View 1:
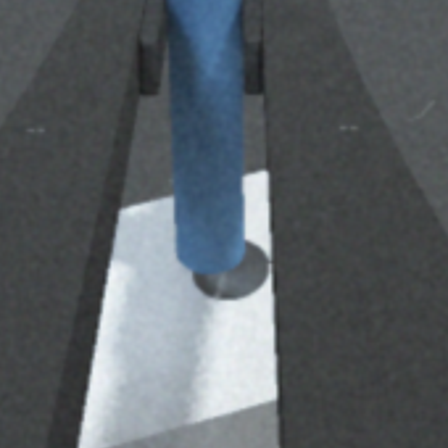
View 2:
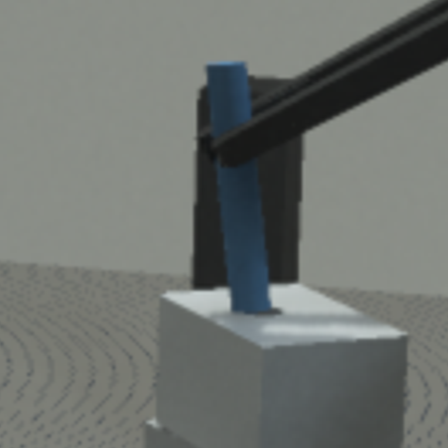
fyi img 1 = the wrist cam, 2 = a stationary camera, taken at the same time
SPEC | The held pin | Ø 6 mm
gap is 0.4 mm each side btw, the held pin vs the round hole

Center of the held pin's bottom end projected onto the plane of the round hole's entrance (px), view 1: (211, 254)
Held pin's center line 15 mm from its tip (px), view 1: (207, 114)
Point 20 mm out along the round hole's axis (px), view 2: (265, 178)
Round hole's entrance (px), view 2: (260, 310)
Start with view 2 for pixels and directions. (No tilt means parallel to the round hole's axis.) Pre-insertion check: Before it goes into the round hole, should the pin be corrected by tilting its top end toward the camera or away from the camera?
Its top end should be tilted 3.7° toward the camera.
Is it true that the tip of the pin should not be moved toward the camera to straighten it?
Yes
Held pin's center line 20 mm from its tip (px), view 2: (237, 175)
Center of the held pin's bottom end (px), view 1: (210, 249)
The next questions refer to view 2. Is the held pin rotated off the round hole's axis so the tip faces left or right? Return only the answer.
Right
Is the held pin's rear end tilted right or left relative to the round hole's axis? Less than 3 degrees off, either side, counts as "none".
Left
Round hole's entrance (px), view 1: (231, 269)
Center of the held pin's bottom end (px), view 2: (251, 309)
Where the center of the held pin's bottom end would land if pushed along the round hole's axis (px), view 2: (251, 313)
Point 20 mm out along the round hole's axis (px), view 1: (205, 107)
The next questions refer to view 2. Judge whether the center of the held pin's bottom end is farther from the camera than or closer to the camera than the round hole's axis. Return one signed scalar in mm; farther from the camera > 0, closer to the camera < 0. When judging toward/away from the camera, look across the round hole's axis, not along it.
-2.1
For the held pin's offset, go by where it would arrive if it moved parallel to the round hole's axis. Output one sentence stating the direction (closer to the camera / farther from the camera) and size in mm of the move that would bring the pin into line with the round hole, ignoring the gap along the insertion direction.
Move it 2.1 mm farther from the camera.
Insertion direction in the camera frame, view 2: [-0.06, 0.97, 0.24]
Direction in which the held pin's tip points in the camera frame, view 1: [0.00, 0.82, 0.57]
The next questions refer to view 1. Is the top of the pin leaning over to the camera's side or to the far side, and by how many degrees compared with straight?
To the far side, 6.4 degrees.
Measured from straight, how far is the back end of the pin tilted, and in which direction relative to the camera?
6.4°, away from the camera
